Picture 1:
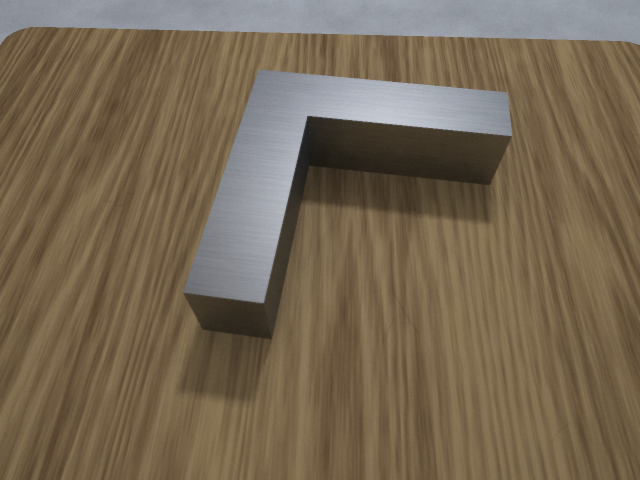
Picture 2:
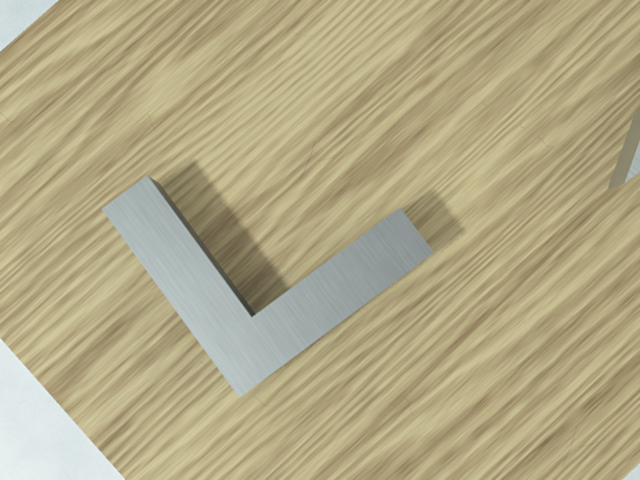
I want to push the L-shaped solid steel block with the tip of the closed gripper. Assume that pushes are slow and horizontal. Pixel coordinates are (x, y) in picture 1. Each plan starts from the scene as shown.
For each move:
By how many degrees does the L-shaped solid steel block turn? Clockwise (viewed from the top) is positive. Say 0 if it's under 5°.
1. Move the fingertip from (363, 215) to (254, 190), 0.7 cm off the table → 16
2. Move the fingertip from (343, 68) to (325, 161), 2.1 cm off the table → 0
